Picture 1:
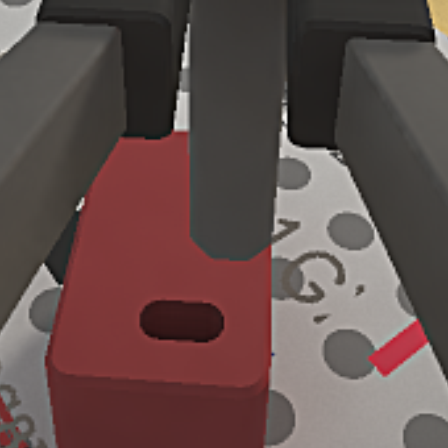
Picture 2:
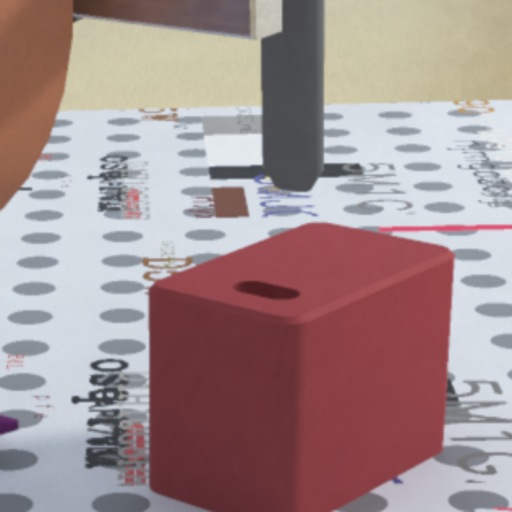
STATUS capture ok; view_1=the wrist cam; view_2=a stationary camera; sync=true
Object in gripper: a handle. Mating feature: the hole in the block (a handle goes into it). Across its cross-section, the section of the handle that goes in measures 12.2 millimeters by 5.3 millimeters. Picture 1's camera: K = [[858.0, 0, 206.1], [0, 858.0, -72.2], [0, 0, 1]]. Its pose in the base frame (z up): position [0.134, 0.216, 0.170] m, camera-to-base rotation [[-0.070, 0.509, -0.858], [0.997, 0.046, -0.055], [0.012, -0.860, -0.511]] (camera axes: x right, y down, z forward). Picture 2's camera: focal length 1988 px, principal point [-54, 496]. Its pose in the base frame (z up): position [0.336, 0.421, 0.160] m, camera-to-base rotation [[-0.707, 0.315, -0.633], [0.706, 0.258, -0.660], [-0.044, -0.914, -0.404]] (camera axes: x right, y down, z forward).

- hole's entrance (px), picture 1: [181, 320]
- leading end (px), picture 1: [230, 250]
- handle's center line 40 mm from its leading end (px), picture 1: [237, 46]
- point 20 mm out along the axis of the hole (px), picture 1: [181, 238]
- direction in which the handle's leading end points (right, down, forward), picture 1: [-0.01, 0.83, 0.55]
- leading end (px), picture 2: [293, 188]
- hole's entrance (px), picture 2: [265, 290]
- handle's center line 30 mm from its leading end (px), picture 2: [292, 20]
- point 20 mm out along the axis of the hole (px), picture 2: [268, 186]
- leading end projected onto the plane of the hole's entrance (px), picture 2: [290, 301]
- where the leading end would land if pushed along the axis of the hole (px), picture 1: [227, 339]

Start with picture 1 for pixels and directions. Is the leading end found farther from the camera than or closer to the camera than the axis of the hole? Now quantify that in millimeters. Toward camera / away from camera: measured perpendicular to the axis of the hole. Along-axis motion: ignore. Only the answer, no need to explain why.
closer, 3.3 mm

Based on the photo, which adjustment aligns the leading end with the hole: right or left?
left

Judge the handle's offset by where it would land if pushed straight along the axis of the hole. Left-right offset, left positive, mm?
-7.4 mm

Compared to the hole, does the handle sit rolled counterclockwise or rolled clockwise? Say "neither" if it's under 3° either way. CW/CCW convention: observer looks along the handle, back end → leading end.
neither

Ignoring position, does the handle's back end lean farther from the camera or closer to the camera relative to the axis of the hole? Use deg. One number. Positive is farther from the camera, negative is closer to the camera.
-3

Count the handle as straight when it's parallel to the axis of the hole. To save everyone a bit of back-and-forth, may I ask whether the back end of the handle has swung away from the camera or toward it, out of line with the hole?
Toward
